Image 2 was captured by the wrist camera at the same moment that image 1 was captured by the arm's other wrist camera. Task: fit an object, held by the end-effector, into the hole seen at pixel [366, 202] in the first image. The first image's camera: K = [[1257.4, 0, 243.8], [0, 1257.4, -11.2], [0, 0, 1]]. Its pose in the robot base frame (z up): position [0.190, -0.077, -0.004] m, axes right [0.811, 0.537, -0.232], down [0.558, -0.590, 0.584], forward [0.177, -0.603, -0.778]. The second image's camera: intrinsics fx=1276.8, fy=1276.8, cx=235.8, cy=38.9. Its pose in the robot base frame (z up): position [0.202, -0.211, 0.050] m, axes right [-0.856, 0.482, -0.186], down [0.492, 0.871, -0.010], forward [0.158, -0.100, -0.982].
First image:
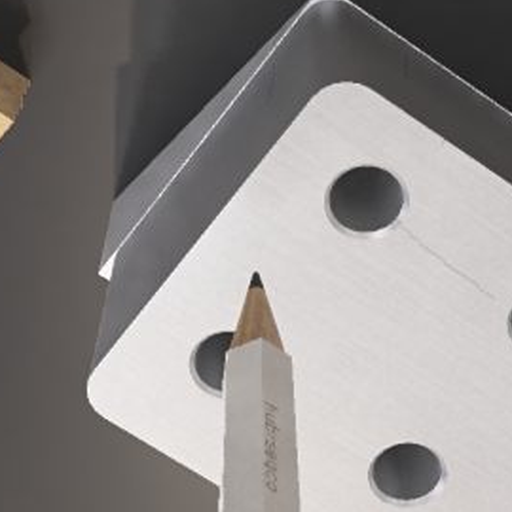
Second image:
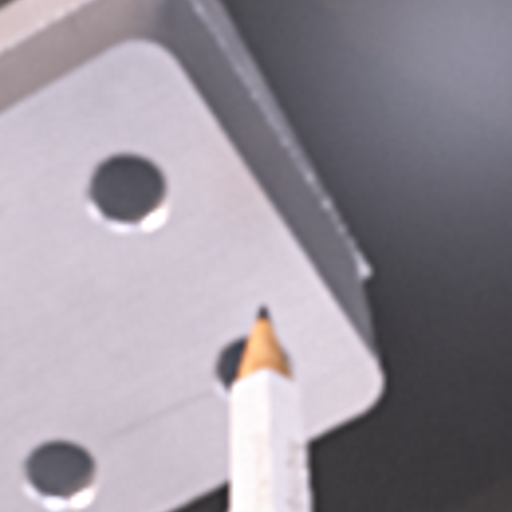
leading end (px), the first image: (256, 274)
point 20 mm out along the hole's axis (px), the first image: (380, 280)
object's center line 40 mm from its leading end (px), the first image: (258, 490)
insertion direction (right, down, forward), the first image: [0.01, -0.31, 0.95]
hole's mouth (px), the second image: (253, 372)
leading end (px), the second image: (263, 307)
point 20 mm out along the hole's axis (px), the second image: (257, 464)
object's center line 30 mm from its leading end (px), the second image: (268, 457)
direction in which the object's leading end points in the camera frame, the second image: [0.00, -0.33, 0.95]
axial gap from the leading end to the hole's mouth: 9.8 mm
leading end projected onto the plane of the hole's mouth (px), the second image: (260, 269)
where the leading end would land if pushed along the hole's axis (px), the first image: (256, 236)
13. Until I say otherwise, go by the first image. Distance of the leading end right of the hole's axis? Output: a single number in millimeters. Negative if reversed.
-15.4
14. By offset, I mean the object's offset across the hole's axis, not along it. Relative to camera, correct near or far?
Near
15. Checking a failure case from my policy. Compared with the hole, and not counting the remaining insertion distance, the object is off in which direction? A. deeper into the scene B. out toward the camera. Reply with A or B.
A
